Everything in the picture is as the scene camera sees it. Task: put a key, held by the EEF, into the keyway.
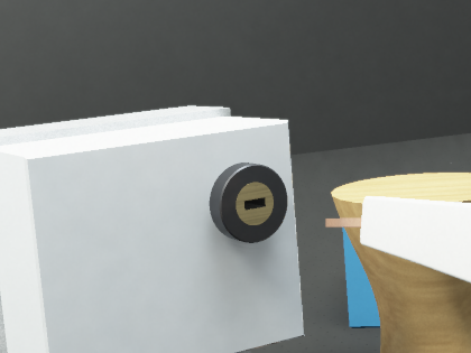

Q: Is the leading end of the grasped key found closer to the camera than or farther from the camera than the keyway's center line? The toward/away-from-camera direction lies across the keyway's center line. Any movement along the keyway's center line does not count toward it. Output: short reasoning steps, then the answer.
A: Tip at (328,222), keyway at (254,203)
Gap along the axis ≈ 32.6 mm
Pushed straight in, it lands at (261,208)
Its miss has a component of 7.3 px farther from the camera
Scale that way ≈ 3.05 px/mm
Offset = 7.3 / 3.05 = 2.4 mm
Answer: farther

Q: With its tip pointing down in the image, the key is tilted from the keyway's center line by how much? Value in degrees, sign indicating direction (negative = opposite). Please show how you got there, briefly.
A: Tip at (328,222)
10 mm back along its center line: (350,222)
If it were straight, that would be at (352,228)
The difference has a component of 4.8 px up in the image
At about 4.14 px/mm, that's 4.8 / 4.14 = 1.2 mm
Its rear end leans asin(1.2 / 10) = 7° that way, so its tip points down in the image
Answer: 7

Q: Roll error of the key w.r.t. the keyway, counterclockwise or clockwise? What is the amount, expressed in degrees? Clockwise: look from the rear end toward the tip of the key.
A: clockwise, 11°

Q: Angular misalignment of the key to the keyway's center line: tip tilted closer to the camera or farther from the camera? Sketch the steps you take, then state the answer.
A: Tip at (328,222)
10 mm back along its center line: (350,222)
If it were straight, that would be at (352,228)
The difference has a component of 2.9 px closer to the camera
At about 3.34 px/mm, that's 2.9 / 3.34 = 0.9 mm
Its rear end leans asin(0.9 / 10) = 5° that way, so its tip points farther from the camera
Answer: farther

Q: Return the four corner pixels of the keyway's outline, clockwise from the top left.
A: (244,201), (264,197), (265,206), (244,210)

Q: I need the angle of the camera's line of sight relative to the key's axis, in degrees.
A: 31°

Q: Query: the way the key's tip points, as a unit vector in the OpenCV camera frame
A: [-0.40, 0.05, 0.91]

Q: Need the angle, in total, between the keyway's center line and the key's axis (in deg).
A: 8°
